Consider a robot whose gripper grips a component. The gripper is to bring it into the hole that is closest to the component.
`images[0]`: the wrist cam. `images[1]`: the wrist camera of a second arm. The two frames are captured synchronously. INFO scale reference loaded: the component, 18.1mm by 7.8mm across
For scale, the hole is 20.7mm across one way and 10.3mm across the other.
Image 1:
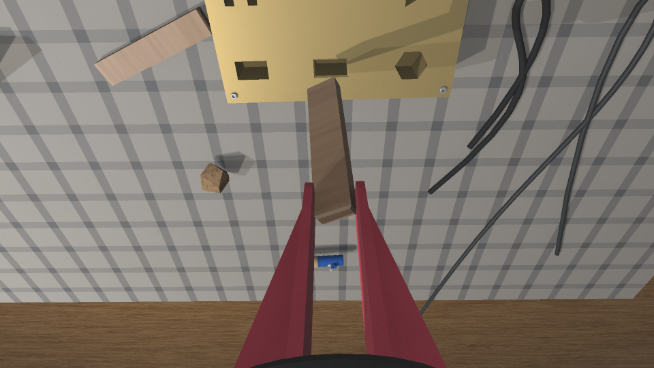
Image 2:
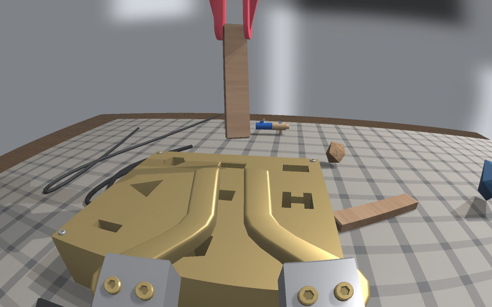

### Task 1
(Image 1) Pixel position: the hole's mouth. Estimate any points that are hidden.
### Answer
(331, 68)
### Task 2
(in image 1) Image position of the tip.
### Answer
(323, 86)
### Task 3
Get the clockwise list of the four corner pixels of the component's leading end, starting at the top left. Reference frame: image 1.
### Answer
(309, 88), (333, 77), (337, 84), (313, 94)
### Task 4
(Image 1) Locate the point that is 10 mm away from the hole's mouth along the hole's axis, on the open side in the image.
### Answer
(331, 74)
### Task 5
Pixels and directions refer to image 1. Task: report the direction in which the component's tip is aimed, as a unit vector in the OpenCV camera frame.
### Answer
[-0.07, -0.79, 0.61]
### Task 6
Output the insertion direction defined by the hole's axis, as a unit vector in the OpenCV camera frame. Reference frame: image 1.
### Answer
[0.00, -0.63, 0.77]
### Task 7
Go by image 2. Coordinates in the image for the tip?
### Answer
(237, 138)
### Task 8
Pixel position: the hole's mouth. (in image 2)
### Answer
(231, 164)
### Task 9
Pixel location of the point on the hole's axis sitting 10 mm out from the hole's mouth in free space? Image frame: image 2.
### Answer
(231, 153)
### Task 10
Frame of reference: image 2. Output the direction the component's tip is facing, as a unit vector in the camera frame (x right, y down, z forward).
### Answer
[0.03, 0.99, 0.12]
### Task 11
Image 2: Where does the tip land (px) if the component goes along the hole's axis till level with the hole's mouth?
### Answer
(238, 163)
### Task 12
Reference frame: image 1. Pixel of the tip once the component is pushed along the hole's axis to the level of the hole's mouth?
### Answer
(323, 72)
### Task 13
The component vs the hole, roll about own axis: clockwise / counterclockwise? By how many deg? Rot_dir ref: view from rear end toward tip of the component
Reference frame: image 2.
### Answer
Counterclockwise, 25°
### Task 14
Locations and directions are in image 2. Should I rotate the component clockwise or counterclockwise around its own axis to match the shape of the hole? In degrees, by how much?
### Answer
Clockwise, 25°
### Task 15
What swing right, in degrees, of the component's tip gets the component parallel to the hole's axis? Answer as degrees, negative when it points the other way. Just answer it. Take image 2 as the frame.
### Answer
-1
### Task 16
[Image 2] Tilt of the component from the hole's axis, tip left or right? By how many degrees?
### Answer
Right, 1°
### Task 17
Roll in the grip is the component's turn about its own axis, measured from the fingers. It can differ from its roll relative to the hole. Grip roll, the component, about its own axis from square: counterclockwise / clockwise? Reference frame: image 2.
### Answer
Counterclockwise
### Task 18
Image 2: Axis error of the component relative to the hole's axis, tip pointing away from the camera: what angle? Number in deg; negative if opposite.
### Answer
-14
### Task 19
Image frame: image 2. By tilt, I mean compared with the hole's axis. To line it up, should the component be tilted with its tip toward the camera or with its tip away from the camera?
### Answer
Tilt it 14° with its tip away from the camera.
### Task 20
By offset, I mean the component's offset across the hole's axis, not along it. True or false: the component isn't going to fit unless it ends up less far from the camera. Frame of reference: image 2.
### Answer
True
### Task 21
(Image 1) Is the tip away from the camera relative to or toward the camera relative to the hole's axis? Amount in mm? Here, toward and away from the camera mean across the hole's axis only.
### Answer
Away, 3 mm
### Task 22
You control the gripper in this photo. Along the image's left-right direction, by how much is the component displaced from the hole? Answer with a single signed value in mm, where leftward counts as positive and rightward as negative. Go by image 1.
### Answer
+5 mm
